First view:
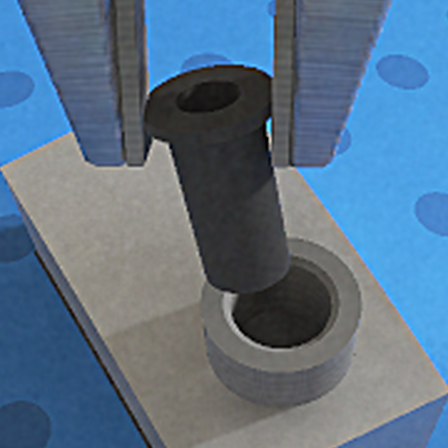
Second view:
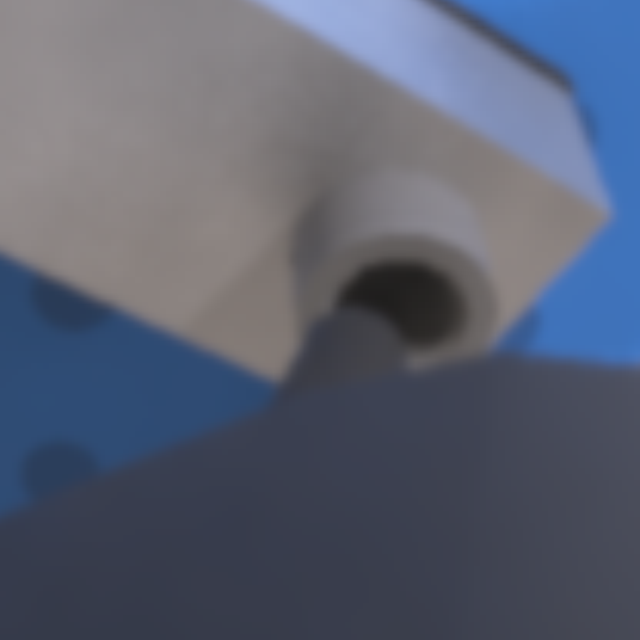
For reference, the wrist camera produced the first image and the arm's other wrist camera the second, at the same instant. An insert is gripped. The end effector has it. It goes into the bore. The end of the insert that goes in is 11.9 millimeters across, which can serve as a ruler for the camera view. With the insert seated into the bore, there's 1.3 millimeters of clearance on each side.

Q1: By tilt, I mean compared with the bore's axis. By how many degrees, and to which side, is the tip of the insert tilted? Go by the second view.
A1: 14° to the right

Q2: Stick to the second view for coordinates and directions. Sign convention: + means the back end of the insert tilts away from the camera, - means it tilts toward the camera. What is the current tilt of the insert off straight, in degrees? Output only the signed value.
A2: -14

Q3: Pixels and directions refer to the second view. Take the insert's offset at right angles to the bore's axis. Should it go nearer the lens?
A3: No

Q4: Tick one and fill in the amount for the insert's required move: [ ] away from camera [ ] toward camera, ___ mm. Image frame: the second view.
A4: Away from camera, 1 mm

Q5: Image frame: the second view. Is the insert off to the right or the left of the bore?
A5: It's off to the left.
